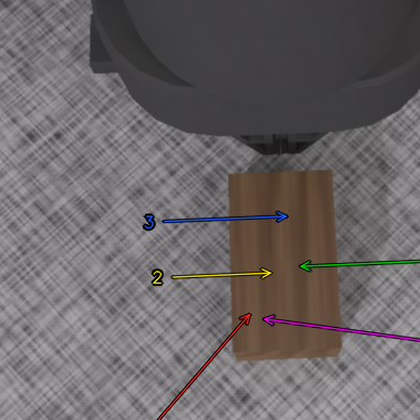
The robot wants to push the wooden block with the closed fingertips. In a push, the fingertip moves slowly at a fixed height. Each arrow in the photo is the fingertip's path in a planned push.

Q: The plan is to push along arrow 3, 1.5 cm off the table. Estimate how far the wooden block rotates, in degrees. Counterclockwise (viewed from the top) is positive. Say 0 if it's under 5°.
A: -41
